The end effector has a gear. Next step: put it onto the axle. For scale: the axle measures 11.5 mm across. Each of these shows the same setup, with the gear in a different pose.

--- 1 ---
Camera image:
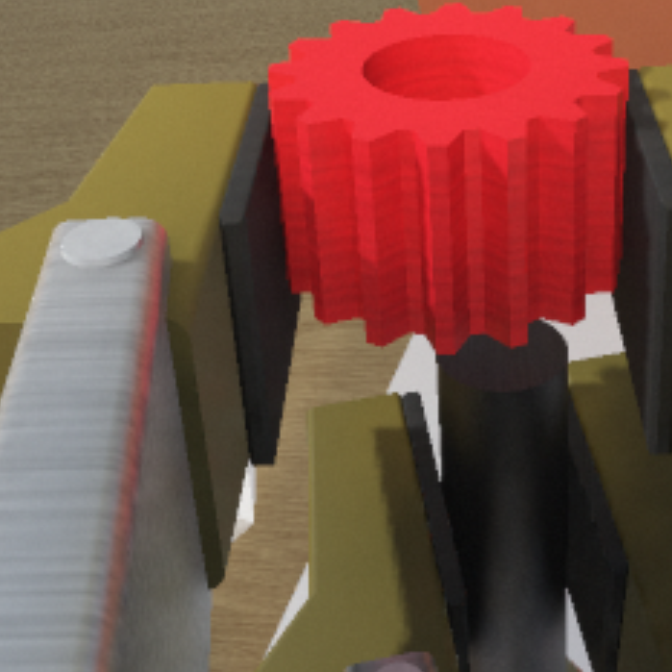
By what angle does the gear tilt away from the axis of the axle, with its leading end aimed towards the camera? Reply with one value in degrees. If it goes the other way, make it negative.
0
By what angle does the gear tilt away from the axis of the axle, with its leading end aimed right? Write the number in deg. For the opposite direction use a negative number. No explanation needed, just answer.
0

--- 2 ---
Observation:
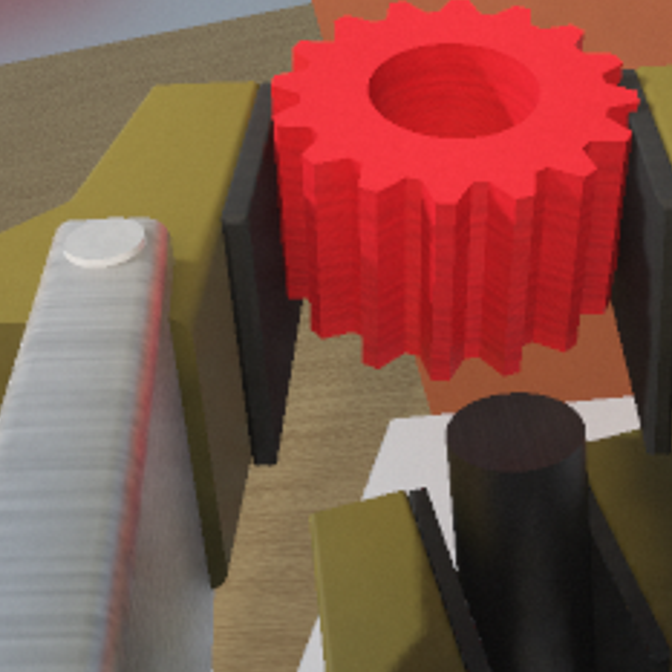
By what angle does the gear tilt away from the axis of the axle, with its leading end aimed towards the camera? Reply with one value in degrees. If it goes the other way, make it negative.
-16
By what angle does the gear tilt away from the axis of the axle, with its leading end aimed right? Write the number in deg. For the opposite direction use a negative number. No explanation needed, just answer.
-5

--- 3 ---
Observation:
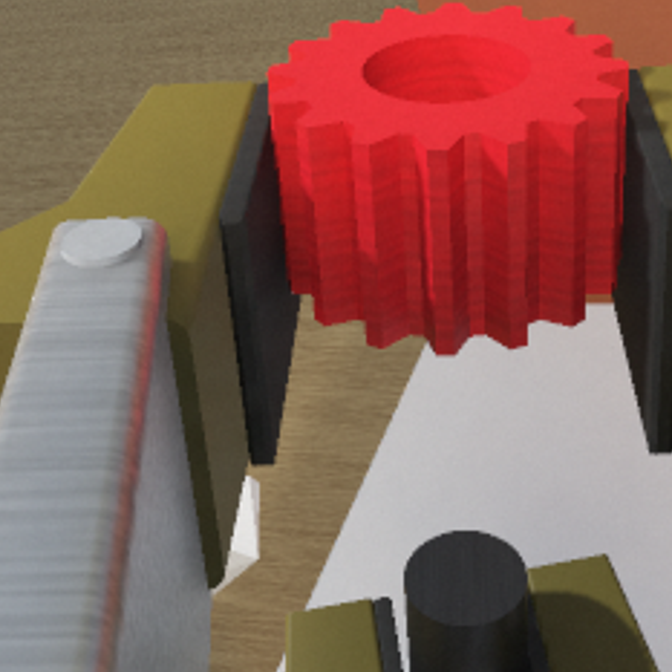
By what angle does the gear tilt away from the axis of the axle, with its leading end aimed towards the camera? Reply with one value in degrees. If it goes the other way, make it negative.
0
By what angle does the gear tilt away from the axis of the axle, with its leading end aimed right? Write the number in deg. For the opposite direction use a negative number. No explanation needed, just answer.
0

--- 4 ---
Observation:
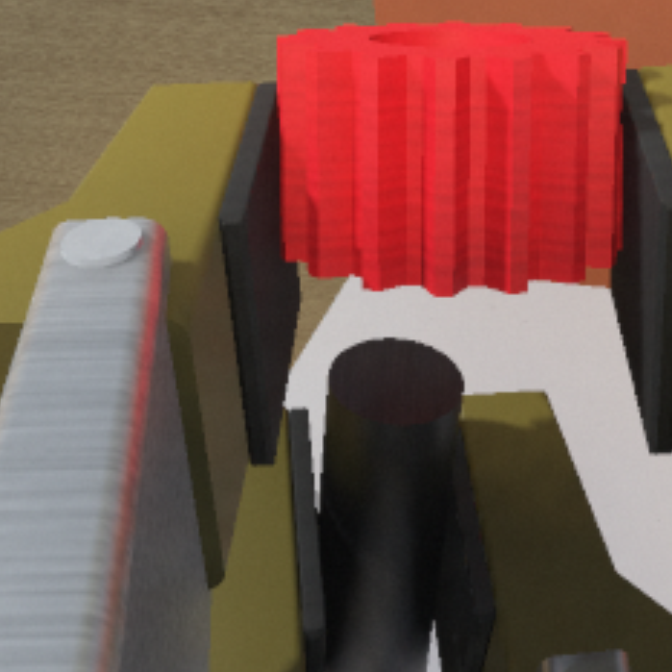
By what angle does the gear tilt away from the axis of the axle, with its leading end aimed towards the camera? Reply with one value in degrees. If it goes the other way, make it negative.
+16
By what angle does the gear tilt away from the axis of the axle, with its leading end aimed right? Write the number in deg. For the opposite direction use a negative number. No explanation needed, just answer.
+6

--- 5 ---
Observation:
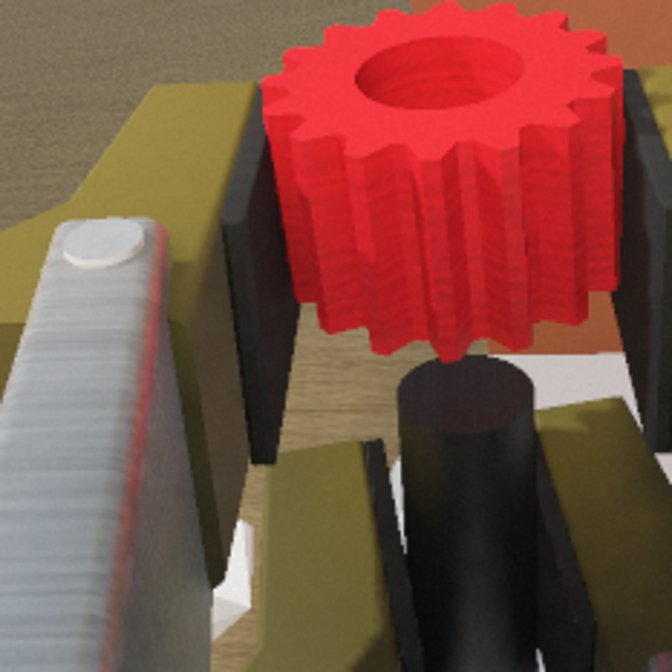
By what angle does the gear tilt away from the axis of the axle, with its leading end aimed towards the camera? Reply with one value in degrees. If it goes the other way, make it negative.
-6
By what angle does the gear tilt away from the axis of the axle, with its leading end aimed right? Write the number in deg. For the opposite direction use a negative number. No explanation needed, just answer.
+3

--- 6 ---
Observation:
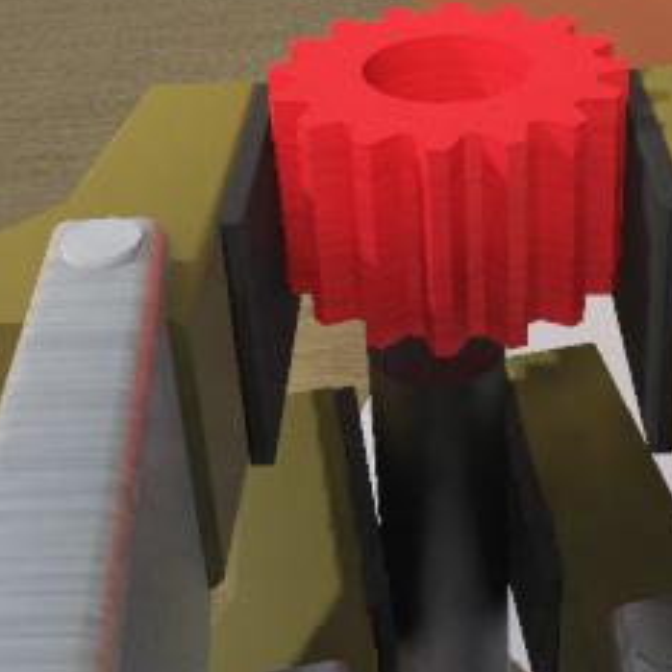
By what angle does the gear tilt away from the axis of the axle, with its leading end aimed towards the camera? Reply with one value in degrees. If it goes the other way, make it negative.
0
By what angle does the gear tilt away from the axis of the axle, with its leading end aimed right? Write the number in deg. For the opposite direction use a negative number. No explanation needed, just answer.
0

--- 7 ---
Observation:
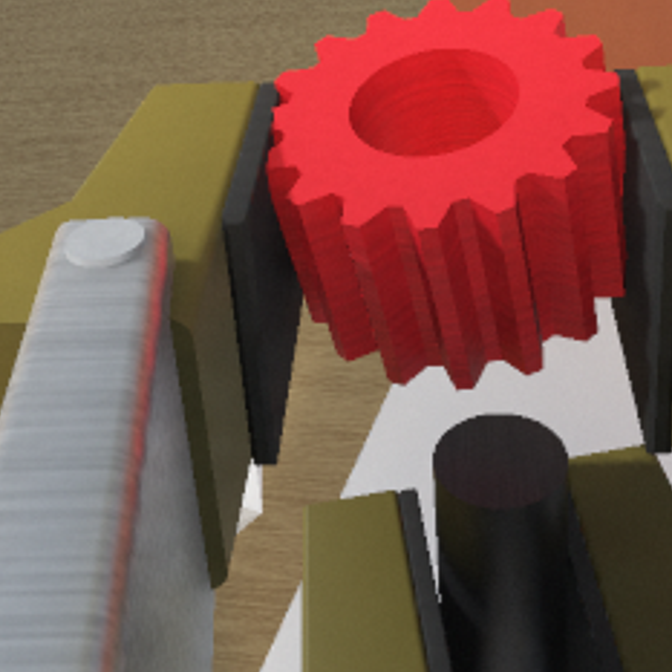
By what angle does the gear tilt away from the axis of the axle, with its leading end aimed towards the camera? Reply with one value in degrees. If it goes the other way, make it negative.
-12
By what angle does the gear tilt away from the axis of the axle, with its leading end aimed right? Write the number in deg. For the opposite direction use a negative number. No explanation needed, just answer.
+7

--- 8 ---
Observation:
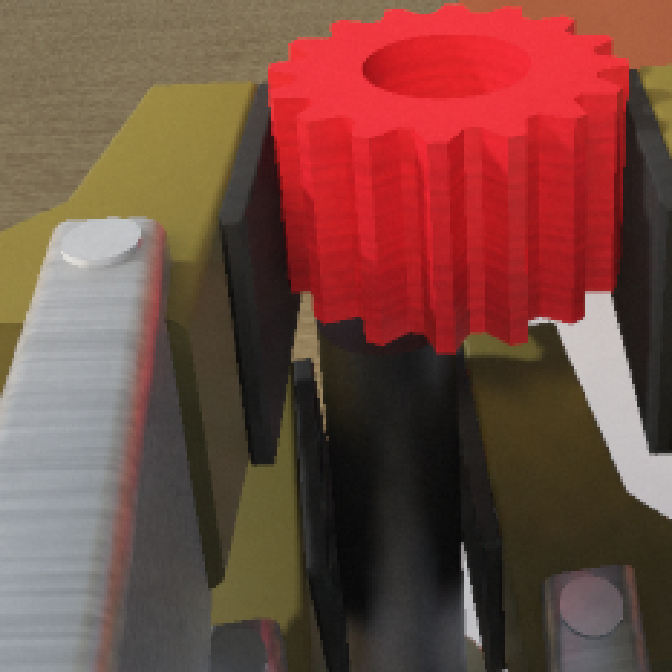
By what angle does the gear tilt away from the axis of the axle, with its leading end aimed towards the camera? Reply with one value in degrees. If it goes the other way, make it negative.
0
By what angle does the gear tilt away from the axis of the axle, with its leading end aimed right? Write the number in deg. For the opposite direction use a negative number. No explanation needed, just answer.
0
